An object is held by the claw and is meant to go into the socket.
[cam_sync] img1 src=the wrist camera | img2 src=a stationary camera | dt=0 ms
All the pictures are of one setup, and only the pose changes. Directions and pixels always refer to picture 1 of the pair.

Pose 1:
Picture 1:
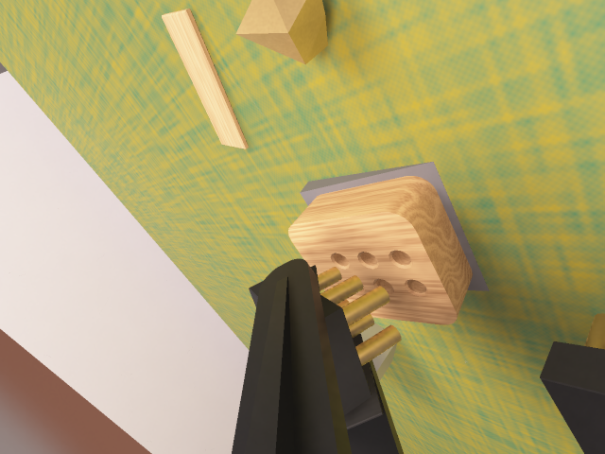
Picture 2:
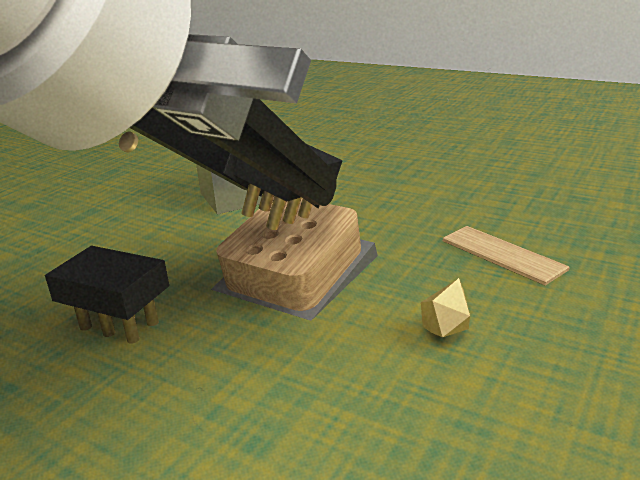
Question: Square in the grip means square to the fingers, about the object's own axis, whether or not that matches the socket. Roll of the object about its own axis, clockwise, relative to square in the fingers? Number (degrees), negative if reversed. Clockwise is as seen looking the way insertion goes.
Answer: -3
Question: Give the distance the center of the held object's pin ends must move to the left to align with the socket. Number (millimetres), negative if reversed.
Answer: 1.0
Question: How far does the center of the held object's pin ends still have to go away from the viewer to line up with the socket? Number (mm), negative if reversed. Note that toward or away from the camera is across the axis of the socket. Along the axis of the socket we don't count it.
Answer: 6.0
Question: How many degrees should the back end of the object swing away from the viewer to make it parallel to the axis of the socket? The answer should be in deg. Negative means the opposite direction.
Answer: -6
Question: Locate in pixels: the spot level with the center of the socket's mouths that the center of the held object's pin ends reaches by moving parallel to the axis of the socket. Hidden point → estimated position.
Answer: [384, 265]

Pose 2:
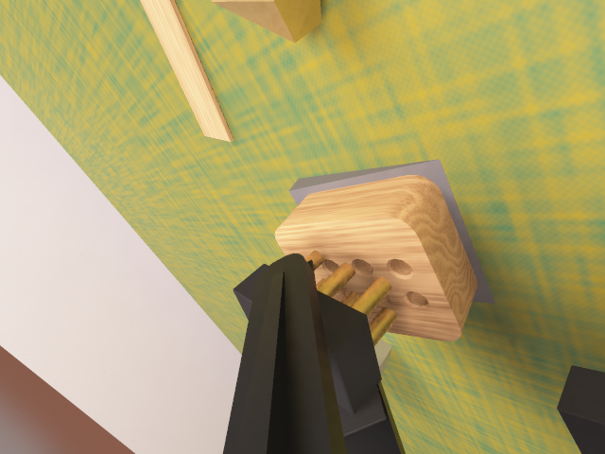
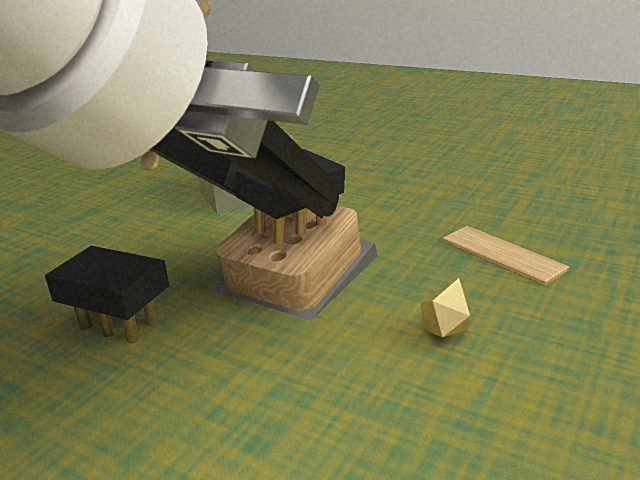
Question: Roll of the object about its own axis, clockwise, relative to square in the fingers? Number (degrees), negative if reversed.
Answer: 16
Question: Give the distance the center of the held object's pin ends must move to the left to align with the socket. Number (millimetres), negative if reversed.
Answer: -4.7
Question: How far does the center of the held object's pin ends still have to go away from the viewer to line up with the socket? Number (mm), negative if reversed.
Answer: -1.0
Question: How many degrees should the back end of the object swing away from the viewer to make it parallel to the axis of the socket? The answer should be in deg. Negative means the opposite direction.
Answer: -3
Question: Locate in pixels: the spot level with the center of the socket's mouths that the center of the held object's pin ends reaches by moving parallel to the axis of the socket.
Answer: [356, 276]

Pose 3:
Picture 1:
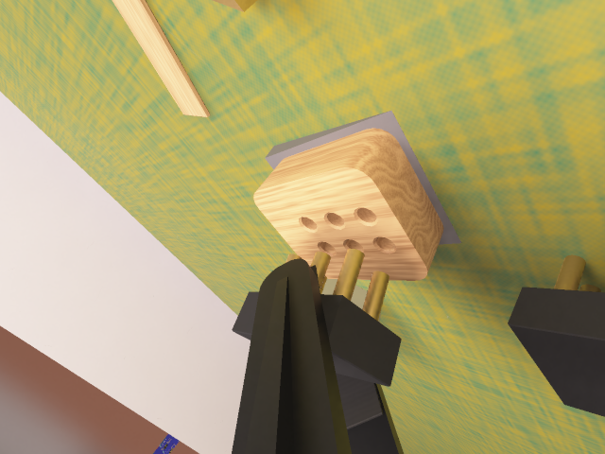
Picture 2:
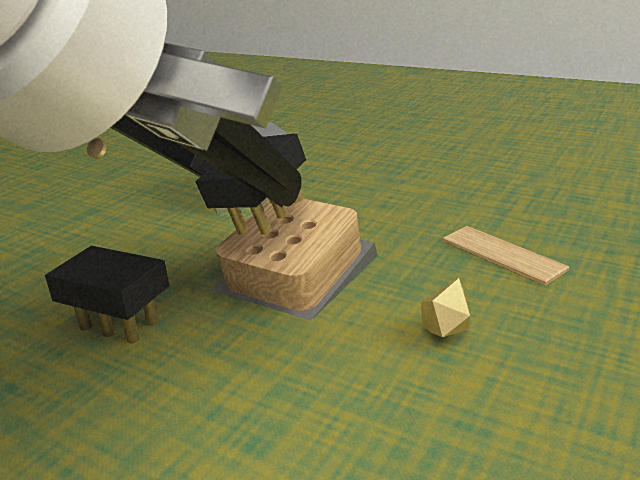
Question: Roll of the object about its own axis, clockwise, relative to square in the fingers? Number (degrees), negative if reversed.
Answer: -2
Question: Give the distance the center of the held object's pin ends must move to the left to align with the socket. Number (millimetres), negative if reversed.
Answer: 2.6
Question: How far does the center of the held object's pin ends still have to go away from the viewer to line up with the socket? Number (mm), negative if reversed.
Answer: 3.1
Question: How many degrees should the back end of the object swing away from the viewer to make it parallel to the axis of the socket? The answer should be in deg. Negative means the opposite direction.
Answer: -7
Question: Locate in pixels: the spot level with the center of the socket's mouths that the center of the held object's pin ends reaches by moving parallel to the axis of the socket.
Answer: [354, 233]

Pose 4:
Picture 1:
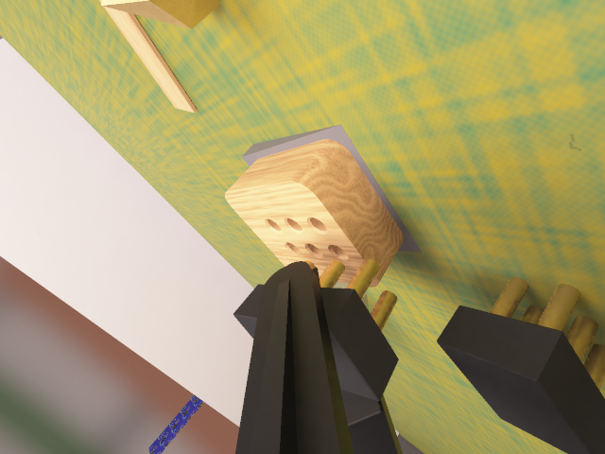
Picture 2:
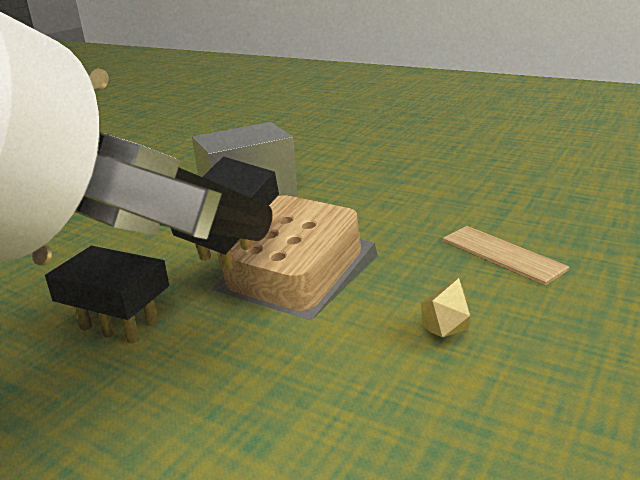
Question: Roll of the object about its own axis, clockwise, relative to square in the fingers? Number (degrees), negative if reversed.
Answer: 0
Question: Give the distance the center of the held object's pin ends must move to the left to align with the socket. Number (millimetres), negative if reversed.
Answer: 18.7
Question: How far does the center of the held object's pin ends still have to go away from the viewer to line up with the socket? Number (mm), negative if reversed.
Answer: 7.8
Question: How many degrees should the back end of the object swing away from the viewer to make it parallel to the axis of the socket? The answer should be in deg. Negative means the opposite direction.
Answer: 10
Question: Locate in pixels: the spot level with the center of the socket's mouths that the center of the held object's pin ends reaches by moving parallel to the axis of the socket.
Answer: [357, 263]

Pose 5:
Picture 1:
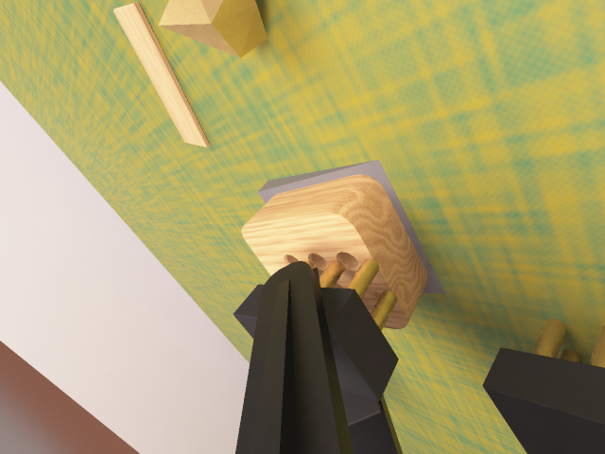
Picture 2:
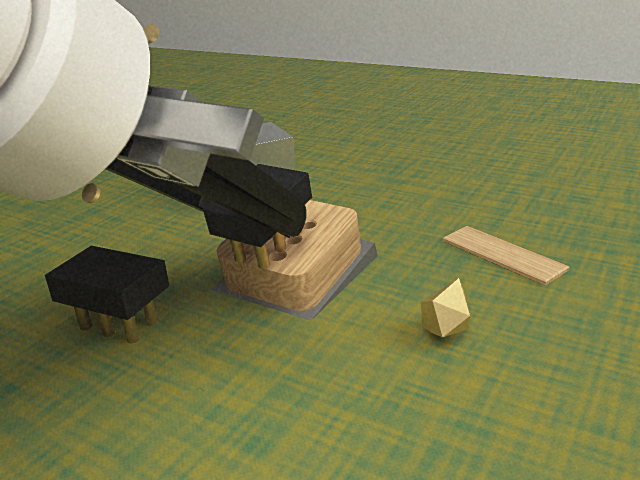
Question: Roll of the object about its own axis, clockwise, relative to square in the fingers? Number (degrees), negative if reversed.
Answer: 0
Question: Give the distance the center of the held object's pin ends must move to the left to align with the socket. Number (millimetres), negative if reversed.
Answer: 5.8
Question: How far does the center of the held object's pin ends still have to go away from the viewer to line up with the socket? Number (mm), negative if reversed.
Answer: 6.4
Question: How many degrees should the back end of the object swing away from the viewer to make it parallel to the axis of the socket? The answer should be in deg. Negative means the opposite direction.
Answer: 0
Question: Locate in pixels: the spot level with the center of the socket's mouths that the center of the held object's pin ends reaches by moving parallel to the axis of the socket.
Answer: [348, 277]

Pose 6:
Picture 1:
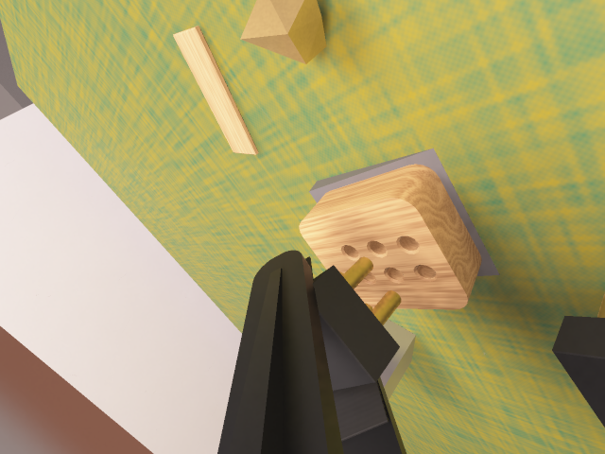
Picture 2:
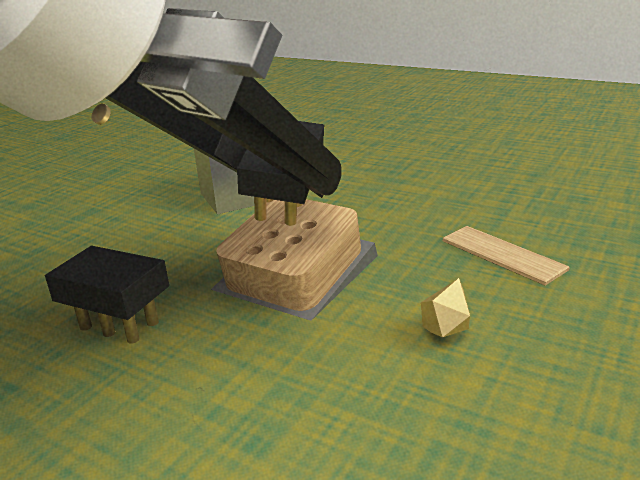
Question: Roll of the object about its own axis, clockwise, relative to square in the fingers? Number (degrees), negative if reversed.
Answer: -24
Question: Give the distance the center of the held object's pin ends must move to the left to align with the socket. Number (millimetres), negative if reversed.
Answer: -3.2
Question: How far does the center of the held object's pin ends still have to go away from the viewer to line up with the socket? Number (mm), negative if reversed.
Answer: 2.5
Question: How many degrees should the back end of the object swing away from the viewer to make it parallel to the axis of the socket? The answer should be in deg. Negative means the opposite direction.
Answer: 8
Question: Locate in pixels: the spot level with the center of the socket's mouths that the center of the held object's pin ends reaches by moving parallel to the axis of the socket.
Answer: [379, 253]
